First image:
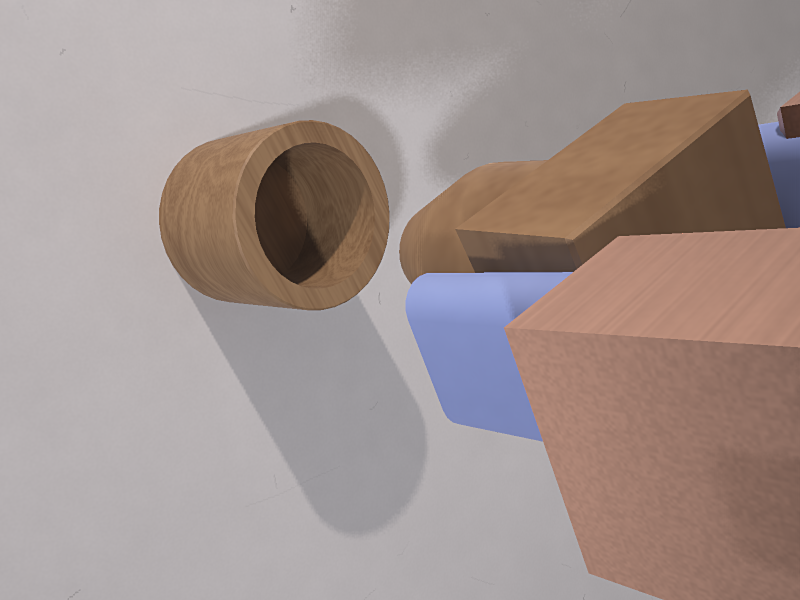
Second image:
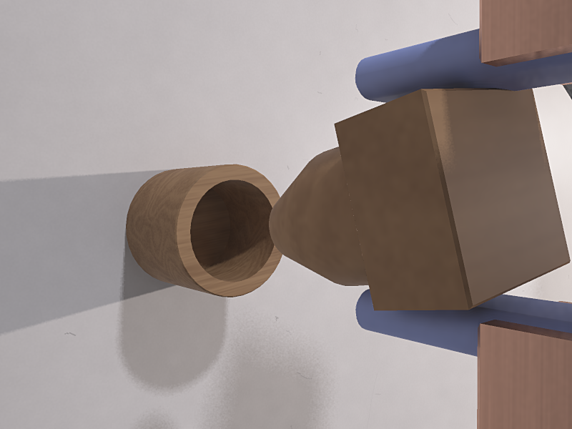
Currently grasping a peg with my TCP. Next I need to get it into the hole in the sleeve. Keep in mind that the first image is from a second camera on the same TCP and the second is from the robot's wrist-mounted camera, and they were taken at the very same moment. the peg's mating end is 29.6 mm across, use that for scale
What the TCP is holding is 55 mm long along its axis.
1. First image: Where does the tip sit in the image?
[436, 249]

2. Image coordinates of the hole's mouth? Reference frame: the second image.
[235, 230]

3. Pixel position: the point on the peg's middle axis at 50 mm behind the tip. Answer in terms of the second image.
[479, 190]

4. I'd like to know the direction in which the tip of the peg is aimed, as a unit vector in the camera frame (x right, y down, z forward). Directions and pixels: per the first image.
[-0.53, -0.13, 0.84]

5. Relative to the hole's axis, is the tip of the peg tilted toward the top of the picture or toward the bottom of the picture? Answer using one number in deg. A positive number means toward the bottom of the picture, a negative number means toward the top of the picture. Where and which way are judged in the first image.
-4

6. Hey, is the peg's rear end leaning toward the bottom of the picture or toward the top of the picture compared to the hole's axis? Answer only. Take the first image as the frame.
Down

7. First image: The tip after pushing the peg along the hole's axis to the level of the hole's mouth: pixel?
[319, 249]

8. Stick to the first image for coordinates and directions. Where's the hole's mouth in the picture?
[318, 216]

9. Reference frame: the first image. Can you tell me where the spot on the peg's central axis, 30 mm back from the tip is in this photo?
[556, 264]

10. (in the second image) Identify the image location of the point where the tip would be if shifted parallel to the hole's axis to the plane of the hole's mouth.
[217, 222]

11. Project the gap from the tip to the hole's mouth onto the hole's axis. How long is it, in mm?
36 mm

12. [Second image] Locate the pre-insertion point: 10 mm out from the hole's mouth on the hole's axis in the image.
[255, 232]

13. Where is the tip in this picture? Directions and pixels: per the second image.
[295, 227]

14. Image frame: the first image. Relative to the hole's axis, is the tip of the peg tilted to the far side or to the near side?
Far side

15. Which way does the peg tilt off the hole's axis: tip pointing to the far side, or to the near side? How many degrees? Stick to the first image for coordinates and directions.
Far side, 9°

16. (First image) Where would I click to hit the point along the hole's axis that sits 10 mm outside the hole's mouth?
[347, 214]
